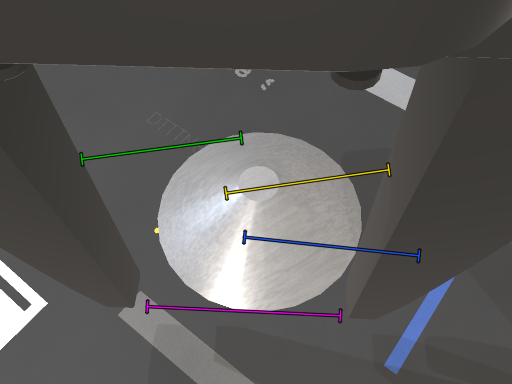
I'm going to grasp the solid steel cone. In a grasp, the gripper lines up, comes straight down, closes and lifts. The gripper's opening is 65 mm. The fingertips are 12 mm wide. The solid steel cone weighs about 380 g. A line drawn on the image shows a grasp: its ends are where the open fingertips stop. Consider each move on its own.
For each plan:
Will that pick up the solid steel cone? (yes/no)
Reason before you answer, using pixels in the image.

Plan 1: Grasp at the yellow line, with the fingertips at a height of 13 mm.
Open fingertips: [226, 193] and [388, 169]
Way in: a finger hits the solid steel cone at [225, 190].
Answer: no

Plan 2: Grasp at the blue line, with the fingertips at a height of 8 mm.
Open fingertips: [244, 237] and [418, 255]
Way in: a finger hits the solid steel cone at [245, 211].
Answer: no
